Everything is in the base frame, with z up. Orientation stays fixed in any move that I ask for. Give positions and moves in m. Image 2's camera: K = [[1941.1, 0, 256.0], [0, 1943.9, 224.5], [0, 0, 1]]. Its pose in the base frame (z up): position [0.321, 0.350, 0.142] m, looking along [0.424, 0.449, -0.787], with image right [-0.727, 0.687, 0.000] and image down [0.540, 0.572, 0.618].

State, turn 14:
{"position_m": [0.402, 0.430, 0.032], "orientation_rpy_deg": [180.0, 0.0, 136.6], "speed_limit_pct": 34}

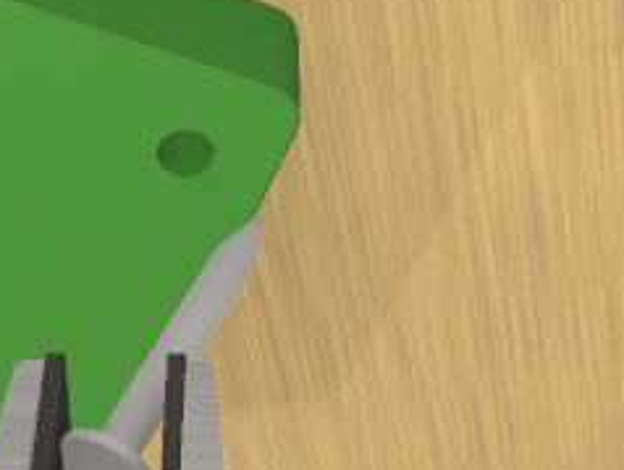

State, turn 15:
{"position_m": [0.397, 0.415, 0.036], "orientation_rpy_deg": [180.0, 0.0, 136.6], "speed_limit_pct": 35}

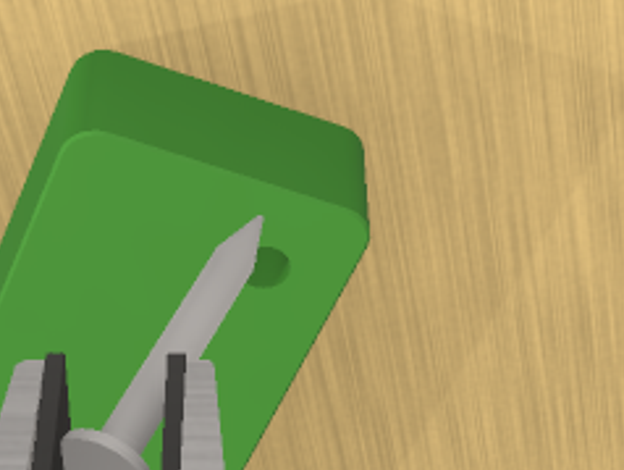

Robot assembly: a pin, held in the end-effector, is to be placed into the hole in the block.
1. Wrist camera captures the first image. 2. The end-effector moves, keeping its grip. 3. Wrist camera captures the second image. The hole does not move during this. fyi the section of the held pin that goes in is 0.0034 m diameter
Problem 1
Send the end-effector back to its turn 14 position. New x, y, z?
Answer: [0.402, 0.430, 0.032]
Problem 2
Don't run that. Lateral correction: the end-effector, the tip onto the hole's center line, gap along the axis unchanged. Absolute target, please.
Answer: [0.404, 0.422, 0.036]
